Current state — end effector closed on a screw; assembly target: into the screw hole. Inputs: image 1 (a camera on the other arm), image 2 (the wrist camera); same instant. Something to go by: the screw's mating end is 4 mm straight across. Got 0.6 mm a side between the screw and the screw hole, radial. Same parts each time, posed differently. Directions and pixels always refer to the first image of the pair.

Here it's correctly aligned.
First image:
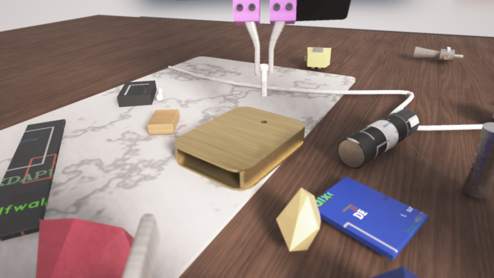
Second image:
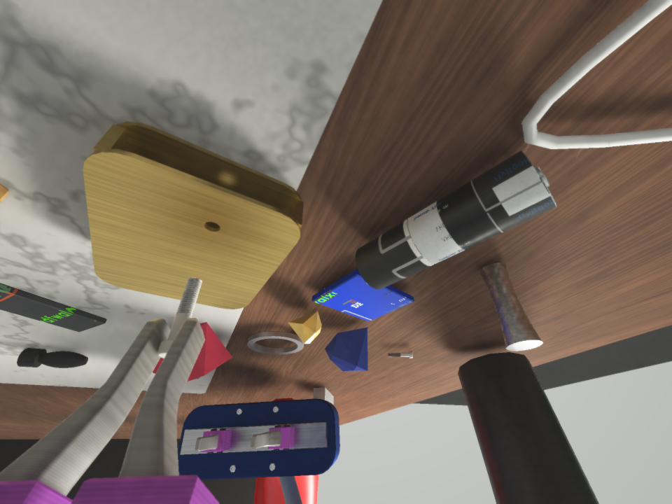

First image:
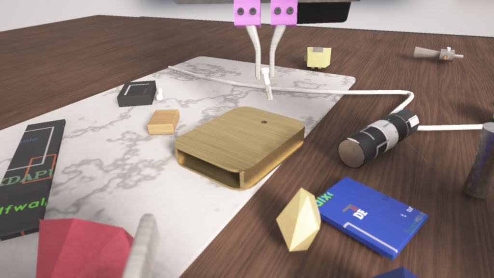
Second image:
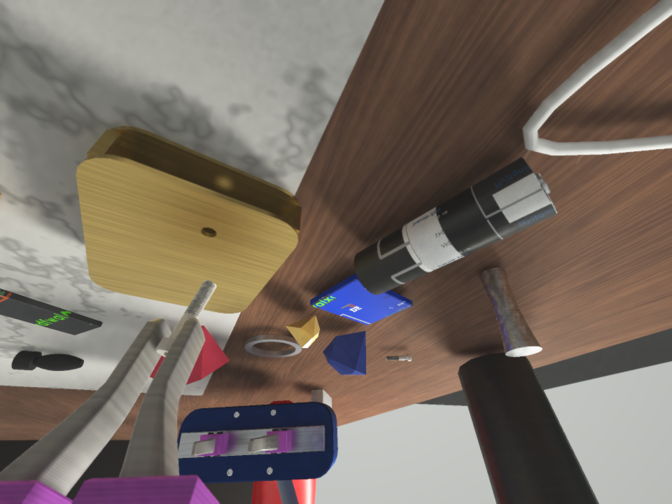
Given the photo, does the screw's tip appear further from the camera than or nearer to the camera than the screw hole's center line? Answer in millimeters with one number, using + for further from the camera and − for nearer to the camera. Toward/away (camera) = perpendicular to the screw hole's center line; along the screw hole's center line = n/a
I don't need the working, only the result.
-2
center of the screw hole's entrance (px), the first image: [263, 122]
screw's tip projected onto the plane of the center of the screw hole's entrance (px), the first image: [270, 123]
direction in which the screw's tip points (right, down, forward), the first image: [0.21, 0.91, 0.35]

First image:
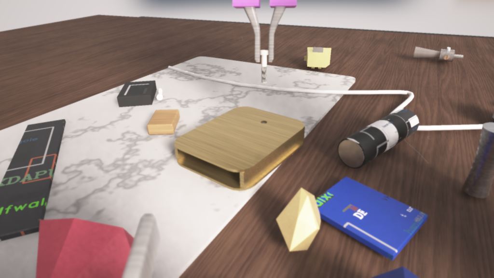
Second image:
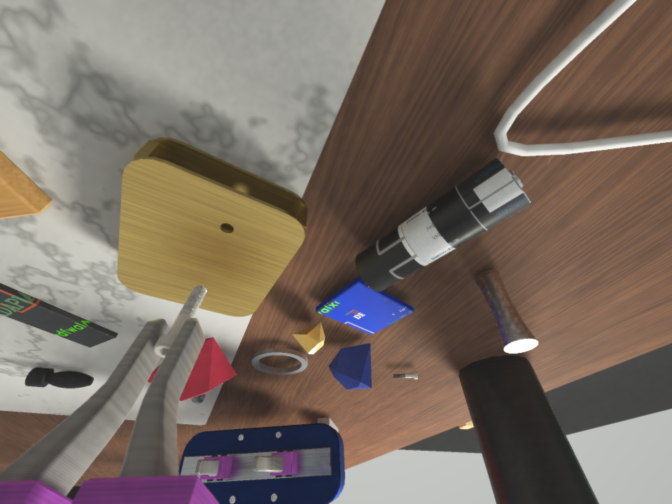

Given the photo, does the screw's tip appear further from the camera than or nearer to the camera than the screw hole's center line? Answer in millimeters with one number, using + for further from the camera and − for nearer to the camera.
2
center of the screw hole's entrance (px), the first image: [263, 122]
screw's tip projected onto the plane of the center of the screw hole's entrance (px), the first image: [263, 121]
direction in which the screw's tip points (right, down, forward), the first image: [0.01, 0.95, 0.32]

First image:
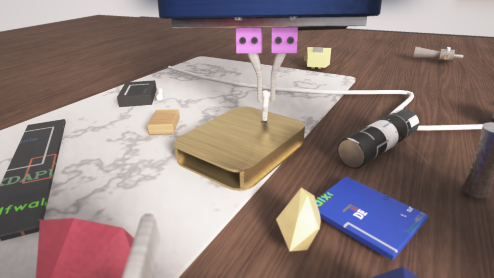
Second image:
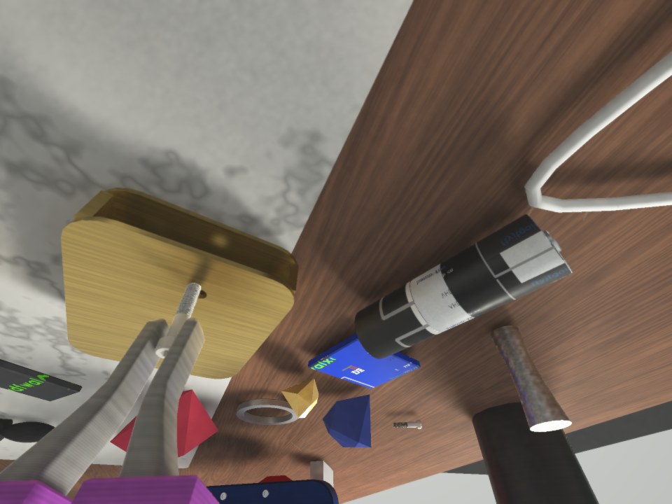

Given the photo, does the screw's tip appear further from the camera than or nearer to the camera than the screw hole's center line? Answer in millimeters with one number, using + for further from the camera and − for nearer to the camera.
4
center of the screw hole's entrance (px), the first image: [263, 122]
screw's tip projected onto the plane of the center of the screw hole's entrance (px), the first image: [264, 119]
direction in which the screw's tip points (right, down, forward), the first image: [-0.04, 0.89, 0.45]
